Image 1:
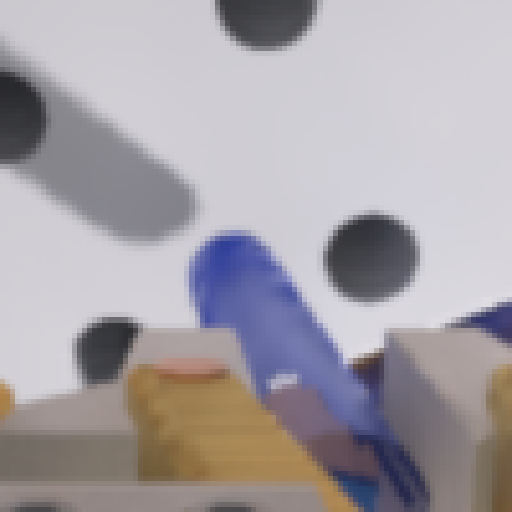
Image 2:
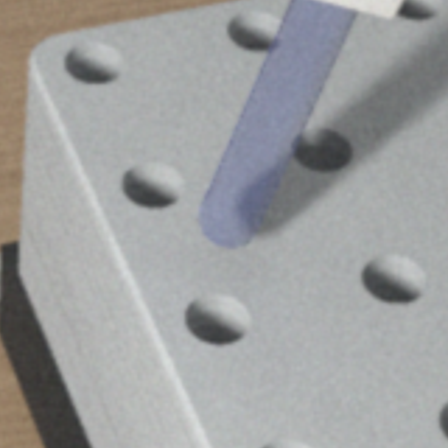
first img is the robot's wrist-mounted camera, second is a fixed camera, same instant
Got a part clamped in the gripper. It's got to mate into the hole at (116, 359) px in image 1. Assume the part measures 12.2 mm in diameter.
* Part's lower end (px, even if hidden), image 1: (233, 276)
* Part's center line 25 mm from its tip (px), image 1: (249, 312)
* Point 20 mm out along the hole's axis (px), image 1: (110, 424)
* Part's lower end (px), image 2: (225, 225)
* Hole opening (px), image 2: (152, 185)
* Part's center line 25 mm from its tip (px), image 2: (261, 145)
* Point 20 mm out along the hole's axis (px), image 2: (159, 115)
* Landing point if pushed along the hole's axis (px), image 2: (222, 249)
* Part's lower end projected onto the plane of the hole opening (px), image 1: (231, 258)
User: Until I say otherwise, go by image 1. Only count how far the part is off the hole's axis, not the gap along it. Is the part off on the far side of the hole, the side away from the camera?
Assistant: No
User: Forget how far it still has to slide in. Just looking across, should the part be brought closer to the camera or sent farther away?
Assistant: farther away
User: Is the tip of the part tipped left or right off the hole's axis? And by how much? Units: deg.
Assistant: 2.4 degrees left
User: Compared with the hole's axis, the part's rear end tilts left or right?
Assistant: Right
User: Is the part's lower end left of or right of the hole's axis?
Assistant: Right
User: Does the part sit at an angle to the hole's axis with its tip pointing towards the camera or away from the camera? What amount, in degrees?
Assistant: 12.0 degrees away
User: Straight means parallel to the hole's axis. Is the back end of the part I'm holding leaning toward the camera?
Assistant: Yes.
